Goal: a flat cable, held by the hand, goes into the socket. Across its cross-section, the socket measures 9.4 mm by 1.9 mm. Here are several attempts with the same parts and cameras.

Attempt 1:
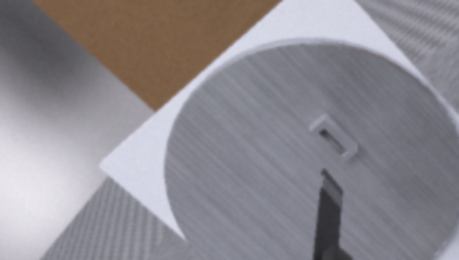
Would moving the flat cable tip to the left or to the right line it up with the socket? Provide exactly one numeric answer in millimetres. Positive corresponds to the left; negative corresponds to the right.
0.9
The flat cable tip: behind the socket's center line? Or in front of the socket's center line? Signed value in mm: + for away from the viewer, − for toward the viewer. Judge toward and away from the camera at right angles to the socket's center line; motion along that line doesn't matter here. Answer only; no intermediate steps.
1.6
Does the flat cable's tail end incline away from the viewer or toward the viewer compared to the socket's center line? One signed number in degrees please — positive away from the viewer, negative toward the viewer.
2
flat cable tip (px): (332, 179)
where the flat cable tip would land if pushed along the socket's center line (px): (335, 147)
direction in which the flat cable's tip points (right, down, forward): [-0.08, -0.48, 0.87]

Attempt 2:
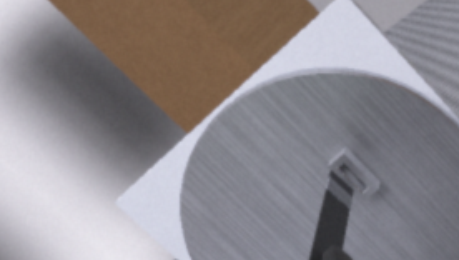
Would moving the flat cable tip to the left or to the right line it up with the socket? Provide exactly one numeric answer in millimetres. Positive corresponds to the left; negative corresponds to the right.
-2.7
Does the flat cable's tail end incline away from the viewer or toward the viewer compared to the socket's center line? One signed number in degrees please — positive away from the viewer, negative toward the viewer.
5
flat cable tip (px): (341, 180)
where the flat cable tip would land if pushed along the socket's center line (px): (342, 177)
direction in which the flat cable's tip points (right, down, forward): [-0.01, -0.47, 0.88]

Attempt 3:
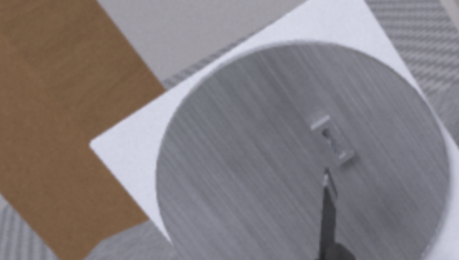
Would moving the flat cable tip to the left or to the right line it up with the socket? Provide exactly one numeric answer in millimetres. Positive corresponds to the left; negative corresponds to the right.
-2.4
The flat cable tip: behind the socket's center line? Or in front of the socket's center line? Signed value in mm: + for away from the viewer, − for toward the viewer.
1.1
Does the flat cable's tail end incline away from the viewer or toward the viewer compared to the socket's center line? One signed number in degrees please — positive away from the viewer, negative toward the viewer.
8
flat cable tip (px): (331, 180)
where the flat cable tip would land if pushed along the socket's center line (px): (325, 148)
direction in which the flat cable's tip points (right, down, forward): [-0.09, -0.47, 0.88]

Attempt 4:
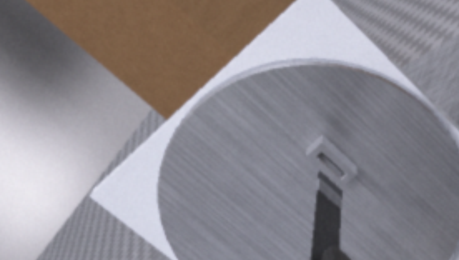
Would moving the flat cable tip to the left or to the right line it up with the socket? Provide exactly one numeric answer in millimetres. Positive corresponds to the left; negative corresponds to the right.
0.0
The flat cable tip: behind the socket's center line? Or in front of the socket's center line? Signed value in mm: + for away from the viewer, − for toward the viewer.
0.0
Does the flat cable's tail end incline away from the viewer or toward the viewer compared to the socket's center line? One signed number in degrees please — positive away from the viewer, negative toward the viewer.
0
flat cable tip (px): (330, 181)
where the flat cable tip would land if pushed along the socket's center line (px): (331, 165)
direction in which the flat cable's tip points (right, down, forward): [-0.09, -0.47, 0.88]

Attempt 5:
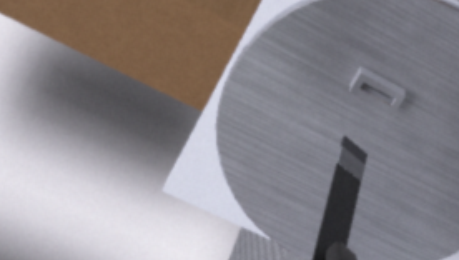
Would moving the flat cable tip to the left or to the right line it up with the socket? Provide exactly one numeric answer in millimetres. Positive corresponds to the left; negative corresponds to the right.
-5.9
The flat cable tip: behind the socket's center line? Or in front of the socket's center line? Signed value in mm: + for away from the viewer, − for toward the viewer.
9.1
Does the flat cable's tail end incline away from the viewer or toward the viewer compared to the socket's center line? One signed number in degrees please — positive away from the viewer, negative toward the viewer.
17
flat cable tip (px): (355, 145)
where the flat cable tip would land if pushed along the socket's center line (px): (355, 125)
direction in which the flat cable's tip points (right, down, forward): [0.08, -0.71, 0.70]

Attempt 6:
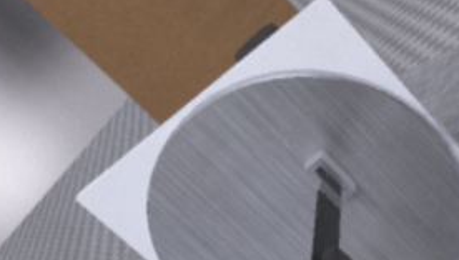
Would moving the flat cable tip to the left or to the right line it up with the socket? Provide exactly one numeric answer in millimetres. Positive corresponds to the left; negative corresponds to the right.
0.2
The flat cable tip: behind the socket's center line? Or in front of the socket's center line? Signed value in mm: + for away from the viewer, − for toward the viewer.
-0.2
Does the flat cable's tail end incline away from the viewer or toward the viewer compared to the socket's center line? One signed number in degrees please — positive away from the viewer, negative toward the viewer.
0
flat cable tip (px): (330, 181)
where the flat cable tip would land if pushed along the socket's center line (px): (330, 180)
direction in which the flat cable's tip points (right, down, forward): [-0.09, -0.47, 0.88]

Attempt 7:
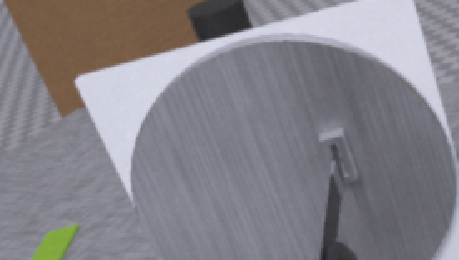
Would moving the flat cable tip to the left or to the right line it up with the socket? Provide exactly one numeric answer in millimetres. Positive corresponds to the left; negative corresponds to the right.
0.2
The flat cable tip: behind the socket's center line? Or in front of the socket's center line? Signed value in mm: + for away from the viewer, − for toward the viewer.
-0.1
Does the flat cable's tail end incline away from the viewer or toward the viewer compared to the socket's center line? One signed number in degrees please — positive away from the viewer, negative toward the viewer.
9
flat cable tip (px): (338, 165)
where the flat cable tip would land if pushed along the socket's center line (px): (338, 160)
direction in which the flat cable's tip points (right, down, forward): [-0.04, -0.58, 0.81]

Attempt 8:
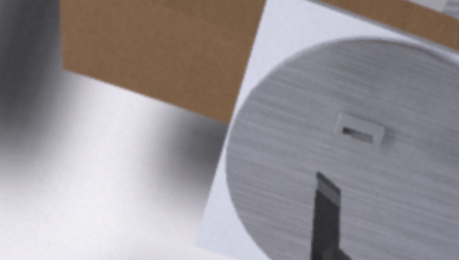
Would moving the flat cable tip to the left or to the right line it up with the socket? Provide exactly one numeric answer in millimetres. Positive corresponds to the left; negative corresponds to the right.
-5.6
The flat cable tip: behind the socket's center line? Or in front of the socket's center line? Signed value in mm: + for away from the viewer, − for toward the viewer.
2.1
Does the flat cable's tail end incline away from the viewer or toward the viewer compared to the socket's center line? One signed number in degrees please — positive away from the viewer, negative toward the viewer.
1
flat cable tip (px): (328, 181)
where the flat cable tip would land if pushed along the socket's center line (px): (338, 137)
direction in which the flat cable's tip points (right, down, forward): [-0.10, -0.48, 0.87]
